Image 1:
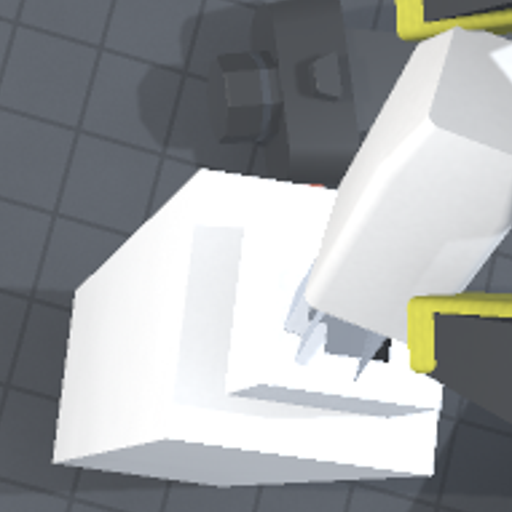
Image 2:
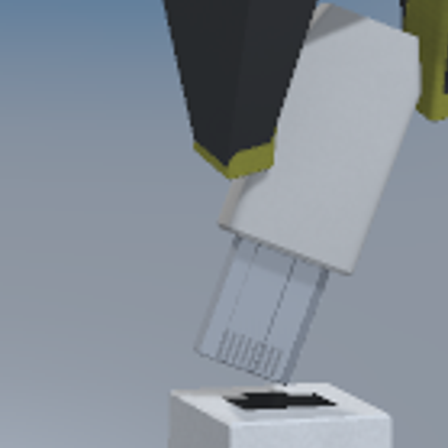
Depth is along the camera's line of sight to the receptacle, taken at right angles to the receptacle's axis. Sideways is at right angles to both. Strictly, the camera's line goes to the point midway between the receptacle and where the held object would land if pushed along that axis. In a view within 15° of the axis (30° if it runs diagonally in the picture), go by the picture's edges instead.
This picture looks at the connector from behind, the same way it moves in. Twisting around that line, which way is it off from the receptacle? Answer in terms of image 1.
Clockwise.
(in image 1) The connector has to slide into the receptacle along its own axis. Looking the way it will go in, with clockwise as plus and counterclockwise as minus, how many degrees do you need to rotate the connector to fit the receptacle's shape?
-15°
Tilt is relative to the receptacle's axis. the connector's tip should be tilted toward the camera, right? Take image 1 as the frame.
no
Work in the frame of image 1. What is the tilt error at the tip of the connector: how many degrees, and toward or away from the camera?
9° toward the camera
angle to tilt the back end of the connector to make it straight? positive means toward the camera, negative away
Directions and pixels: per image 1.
+9°
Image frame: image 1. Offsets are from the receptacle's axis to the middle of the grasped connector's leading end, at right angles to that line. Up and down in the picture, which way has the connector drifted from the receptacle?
Down
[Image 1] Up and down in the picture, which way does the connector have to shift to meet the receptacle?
Up
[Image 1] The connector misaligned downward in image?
Yes
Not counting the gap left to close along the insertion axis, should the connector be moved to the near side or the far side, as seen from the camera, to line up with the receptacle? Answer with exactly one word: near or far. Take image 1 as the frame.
far
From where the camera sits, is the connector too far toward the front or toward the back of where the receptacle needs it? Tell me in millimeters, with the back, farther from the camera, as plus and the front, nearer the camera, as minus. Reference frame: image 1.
-5.1 mm
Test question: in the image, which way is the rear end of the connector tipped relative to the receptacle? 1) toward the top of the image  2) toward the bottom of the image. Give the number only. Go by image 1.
1
